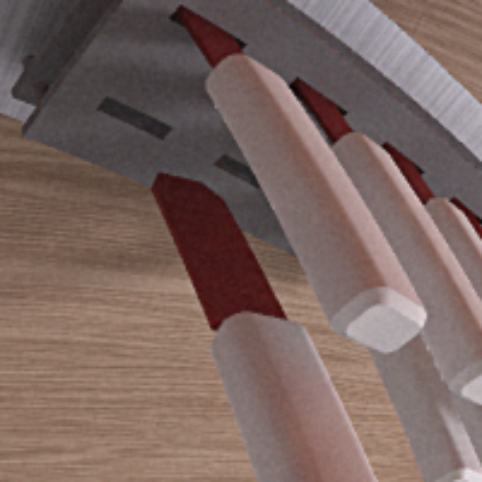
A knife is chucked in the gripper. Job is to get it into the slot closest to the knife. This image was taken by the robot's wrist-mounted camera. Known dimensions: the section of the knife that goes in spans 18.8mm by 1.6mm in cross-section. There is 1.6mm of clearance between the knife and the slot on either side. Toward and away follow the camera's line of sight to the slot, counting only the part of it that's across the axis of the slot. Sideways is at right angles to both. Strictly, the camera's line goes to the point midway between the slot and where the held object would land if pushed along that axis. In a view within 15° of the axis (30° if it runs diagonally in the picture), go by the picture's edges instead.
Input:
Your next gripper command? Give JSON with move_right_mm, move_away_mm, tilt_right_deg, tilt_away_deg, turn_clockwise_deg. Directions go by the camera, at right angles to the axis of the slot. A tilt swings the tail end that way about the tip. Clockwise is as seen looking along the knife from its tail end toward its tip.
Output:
{"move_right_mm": -3.9, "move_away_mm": -5.0, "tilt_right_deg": -1, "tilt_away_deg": 10, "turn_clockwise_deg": 15}
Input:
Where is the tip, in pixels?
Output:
x=179, y=178
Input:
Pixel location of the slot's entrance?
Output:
x=135, y=118
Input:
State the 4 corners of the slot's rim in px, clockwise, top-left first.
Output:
x=106, y=95, x=173, y=127, x=162, y=140, x=96, y=109
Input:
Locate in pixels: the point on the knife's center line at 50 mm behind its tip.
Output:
x=240, y=301
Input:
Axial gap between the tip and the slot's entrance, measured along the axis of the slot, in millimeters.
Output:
22.9 mm
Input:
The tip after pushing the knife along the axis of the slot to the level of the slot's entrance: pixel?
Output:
x=155, y=126
